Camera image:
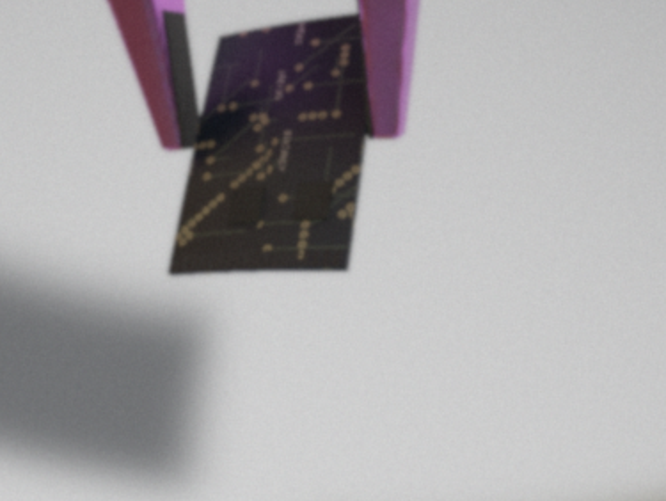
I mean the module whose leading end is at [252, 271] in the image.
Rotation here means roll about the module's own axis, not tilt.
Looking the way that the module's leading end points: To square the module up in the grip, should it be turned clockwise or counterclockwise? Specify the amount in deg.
8 deg counterclockwise
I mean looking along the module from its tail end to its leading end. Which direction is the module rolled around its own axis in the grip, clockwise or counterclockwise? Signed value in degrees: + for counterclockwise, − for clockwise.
-8
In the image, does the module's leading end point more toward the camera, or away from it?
toward
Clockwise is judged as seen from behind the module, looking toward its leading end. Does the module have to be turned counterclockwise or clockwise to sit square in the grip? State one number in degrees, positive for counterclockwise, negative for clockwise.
8
